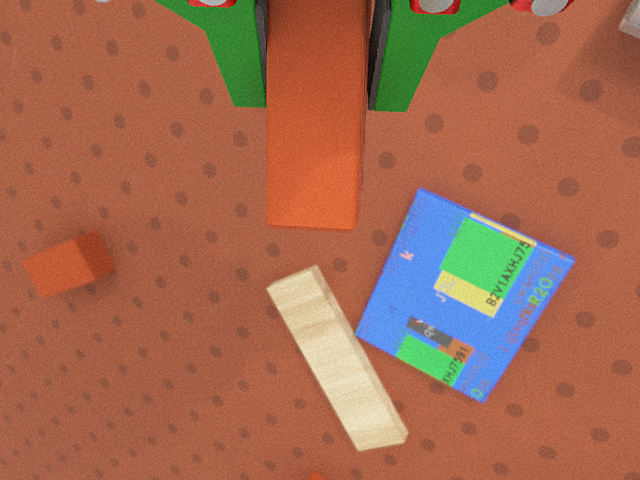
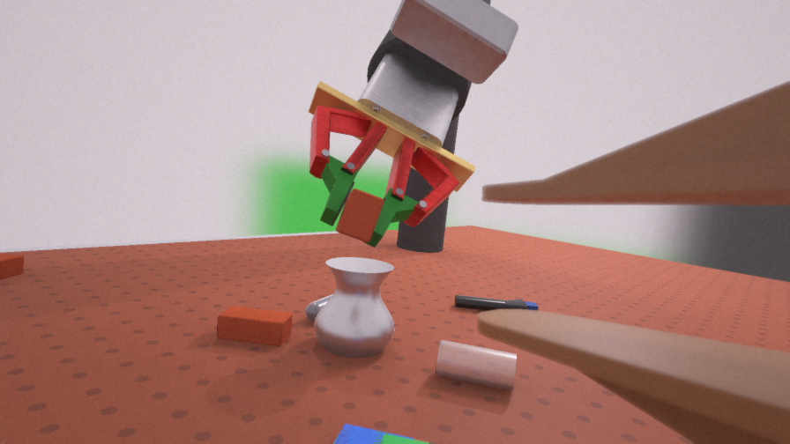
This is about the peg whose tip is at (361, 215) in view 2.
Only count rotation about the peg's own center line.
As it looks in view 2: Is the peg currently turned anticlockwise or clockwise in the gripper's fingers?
Anticlockwise
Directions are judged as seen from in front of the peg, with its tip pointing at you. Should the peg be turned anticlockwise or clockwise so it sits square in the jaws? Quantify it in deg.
7.2 degrees clockwise
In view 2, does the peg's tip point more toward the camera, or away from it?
Toward
